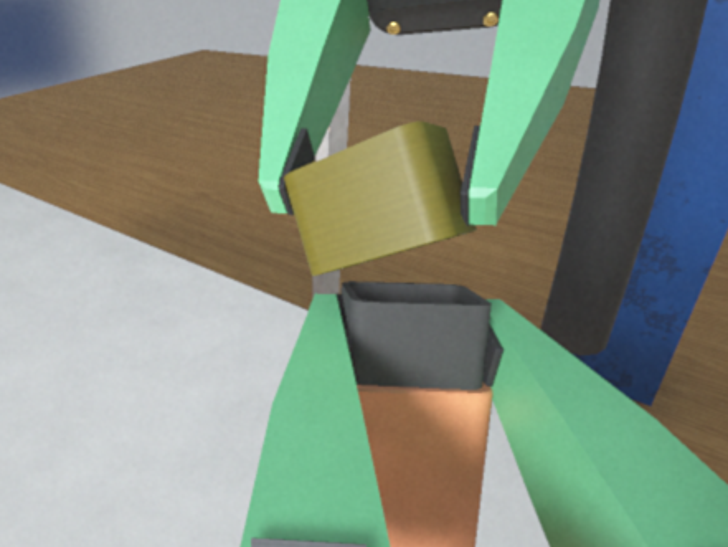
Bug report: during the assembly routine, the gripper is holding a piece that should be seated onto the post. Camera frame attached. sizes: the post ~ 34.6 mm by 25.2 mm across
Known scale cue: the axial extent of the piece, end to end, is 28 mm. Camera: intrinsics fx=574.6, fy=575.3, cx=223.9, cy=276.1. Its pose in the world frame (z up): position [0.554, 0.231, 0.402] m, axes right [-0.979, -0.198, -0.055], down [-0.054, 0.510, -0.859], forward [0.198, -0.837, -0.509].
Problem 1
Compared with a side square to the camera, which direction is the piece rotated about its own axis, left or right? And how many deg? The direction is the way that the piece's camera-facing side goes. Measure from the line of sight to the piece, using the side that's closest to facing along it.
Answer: 20.9 degrees left
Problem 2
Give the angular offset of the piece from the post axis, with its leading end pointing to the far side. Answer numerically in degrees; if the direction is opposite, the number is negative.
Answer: -8.9
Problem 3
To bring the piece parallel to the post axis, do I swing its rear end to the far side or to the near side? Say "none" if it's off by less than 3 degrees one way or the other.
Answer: Near side
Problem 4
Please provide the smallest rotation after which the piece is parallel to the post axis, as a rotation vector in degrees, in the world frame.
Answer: [-11, -18, -6]
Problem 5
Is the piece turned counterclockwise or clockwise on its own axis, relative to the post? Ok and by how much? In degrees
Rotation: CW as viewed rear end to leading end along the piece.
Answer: 32.0 degrees clockwise
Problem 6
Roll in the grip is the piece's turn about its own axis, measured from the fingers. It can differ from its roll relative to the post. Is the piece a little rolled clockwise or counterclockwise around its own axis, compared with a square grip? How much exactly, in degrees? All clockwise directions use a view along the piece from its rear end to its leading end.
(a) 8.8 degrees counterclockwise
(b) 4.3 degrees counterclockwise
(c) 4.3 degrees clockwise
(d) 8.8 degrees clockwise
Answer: d
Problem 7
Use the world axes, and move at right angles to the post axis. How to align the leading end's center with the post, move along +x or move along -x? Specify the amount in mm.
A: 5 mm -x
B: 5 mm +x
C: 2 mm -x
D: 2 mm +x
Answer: A
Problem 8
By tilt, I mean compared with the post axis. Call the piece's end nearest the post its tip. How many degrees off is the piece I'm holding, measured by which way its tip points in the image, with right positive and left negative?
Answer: 19.9°
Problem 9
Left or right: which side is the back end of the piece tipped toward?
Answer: Left
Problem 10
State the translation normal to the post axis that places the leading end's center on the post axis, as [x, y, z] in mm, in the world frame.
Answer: [-5.4, -0.5, -0.2]
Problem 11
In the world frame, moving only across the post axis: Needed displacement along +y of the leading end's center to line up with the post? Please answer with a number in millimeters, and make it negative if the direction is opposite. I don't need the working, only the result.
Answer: 0
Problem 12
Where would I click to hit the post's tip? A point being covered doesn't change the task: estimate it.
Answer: (411, 292)
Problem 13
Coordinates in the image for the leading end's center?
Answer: (393, 254)
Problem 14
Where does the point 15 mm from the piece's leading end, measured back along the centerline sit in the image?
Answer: (377, 199)
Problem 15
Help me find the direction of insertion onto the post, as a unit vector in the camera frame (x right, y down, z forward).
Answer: [-0.01, 0.98, 0.20]
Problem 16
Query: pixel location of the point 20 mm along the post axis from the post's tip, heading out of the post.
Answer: (417, 217)
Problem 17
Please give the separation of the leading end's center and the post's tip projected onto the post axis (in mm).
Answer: 10
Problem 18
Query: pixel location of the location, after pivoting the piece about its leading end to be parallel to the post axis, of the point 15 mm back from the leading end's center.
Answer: (397, 196)
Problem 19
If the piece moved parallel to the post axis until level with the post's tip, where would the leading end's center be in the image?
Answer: (390, 291)
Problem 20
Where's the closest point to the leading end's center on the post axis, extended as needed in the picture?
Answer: (414, 254)
